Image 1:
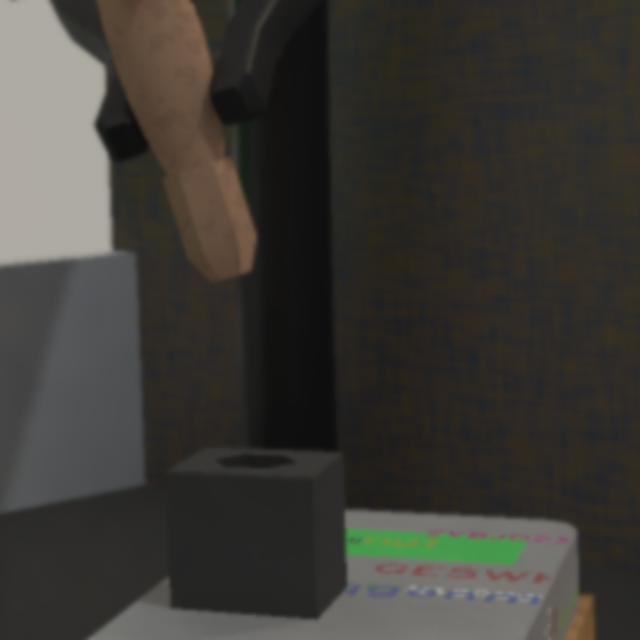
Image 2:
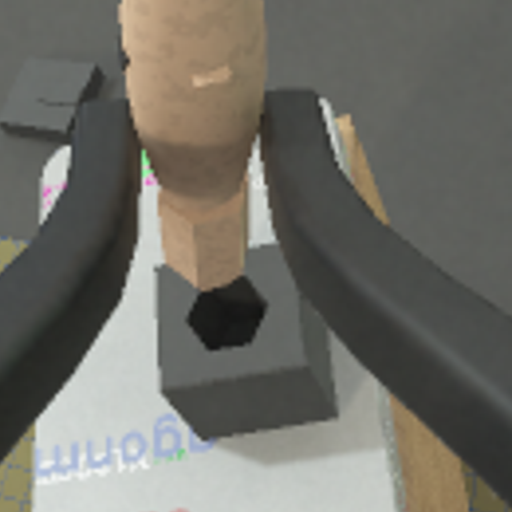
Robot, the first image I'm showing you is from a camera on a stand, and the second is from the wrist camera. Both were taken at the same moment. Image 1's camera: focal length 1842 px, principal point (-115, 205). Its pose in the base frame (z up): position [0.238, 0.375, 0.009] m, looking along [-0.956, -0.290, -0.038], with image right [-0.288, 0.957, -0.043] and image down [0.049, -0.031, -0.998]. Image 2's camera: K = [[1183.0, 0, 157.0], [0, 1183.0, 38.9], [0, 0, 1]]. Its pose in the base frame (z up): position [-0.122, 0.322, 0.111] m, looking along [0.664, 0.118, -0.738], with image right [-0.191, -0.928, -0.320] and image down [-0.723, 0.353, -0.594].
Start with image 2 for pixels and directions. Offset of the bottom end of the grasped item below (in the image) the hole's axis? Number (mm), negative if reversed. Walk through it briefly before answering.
Tip at (208, 269), hole at (226, 312)
Gap along the axis ≈ 27.0 mm
Pushed straight in, it lands at (264, 357)
Its miss has a component of 49.6 px down in the image
Scale that way ≈ 6.61 px/mm
Offset = 49.6 / 6.61 = 7.5 mm
Final answer: 7.5

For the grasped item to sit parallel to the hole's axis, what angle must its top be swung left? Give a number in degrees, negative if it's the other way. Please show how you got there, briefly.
Tip at (208, 269)
30 mm back along its center line: (198, 114)
If it were straight, that would be at (125, 139)
The difference has a component of 71.6 px right
At about 9.31 px/mm, that's 71.6 / 9.31 = 7.7 mm
Its top leans asin(7.7 / 30) = 15° that way, so its tip points left
Final answer: 15

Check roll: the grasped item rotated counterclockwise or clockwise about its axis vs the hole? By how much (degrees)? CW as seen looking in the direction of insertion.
Counterclockwise, 15 degrees

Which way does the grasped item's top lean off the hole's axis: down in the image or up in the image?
Up

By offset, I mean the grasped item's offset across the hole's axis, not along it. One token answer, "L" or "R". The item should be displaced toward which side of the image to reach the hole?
L

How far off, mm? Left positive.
-5.1 mm
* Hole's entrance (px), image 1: (255, 461)
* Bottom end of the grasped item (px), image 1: (231, 275)
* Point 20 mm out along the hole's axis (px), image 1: (250, 327)
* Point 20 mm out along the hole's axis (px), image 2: (185, 248)
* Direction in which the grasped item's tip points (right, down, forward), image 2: [0.07, 0.68, 0.73]
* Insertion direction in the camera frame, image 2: [0.32, 0.59, 0.74]
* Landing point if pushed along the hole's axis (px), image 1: (237, 451)
